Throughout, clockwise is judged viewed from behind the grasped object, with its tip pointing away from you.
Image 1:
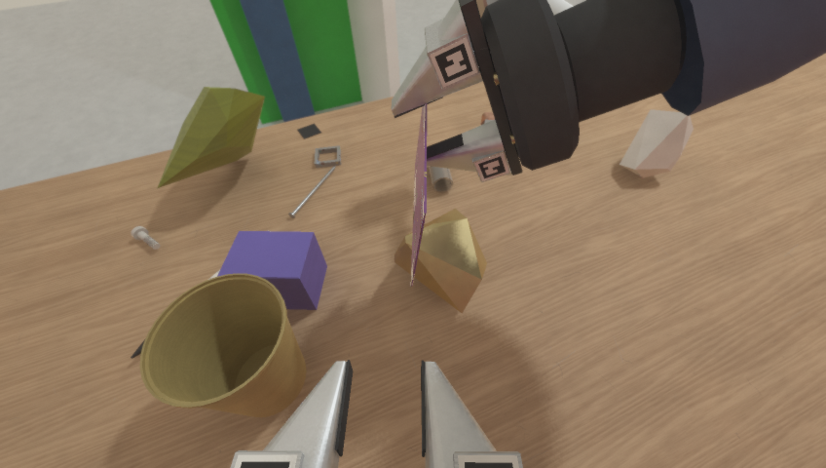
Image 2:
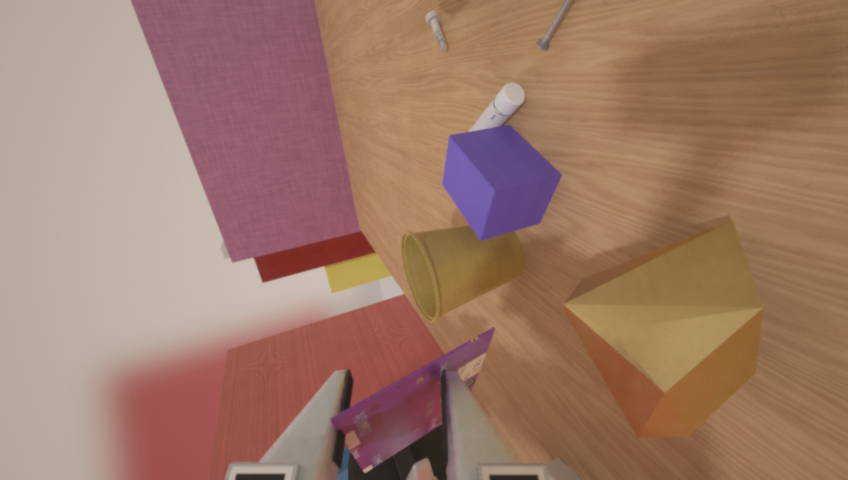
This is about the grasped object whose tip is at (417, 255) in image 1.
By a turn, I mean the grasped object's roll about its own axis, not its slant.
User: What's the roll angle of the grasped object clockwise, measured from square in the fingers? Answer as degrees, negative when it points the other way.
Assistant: -30
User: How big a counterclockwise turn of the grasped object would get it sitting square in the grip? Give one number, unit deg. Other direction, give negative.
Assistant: -30
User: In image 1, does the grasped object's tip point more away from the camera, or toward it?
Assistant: toward
